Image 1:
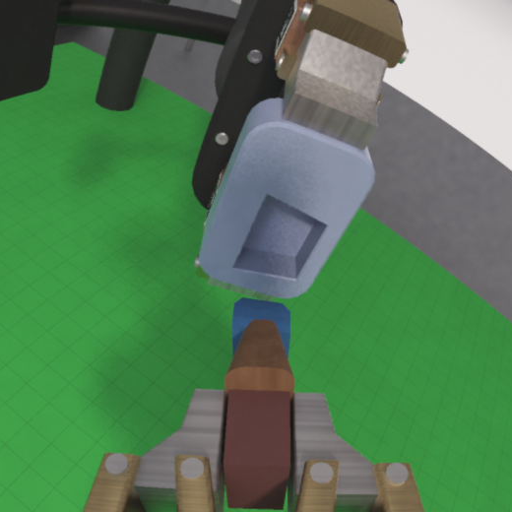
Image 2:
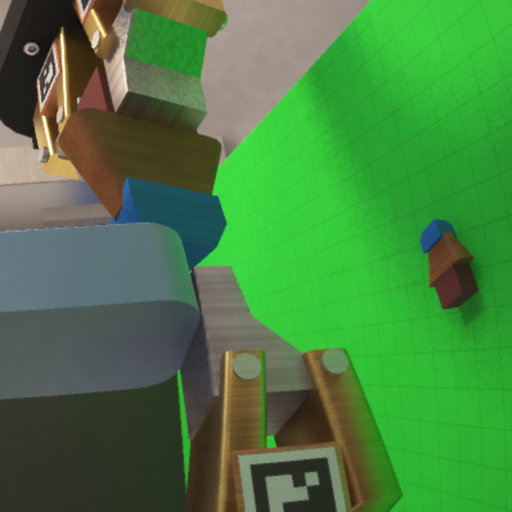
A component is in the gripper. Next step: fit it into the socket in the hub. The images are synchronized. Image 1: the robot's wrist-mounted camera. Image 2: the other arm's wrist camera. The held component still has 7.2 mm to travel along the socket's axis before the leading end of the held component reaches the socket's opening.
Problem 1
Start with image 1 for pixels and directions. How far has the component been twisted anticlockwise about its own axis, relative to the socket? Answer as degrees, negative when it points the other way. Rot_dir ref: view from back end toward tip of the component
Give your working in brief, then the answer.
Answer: Across its tip, its midline runs from [242, 318] to [281, 319]
Matched to the socket, that would run from [243, 313] to [279, 323]
So it's rolled about 19° anticlockwise
Answer: 19

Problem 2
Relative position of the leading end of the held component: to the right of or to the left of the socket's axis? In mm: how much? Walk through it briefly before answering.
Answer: Tip at [261, 318], socket at [280, 244]
Gap along the axis ≈ 7.2 mm
Pushed straight in, it lands at [262, 300]
Its miss has a component of 16.0 px to the left
Scale that way ≈ 3.69 px/mm
Offset = 16.0 / 3.69 = 4.3 mm
Answer: 4.3 mm left

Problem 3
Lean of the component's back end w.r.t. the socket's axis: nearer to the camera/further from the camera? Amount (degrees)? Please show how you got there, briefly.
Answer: If it were straight, the component would be seen about 46° from end-on
It's seen about 47° from end-on
Its back end leans 47 - 46 = 1° further from the camera, so its tip points nearer to the camera
Answer: 1° further

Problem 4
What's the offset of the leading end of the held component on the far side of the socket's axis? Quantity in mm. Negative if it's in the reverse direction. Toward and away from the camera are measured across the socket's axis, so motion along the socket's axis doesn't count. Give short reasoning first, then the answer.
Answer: Image 1: tip at [261, 318], socket at [280, 244]
Image 2: tip at [170, 257], socket at [72, 285]
Let g be the gap along the axis, d the offset away from image 1's camera, and s the offset to the right in image 1
s ≈ -4.3 mm
In image 1 it looks 20.6 mm out along the axis: 0.61 g + 0.79 d + 0.02 s = 20.6
In image 2 it looks 3.2 mm out along the axis: 0.84 g - 0.24 d - 0.49 s = 3.2
Solving: g = 7.2 mm, d = 20.6 mm
Answer: 20.6

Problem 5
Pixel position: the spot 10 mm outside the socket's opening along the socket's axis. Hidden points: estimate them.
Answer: [280, 269]

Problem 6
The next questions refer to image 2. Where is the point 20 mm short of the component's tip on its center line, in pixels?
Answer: [152, 184]

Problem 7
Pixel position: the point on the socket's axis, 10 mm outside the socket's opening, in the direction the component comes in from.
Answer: [67, 243]

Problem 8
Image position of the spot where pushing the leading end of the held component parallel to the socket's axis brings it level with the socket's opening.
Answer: [177, 286]
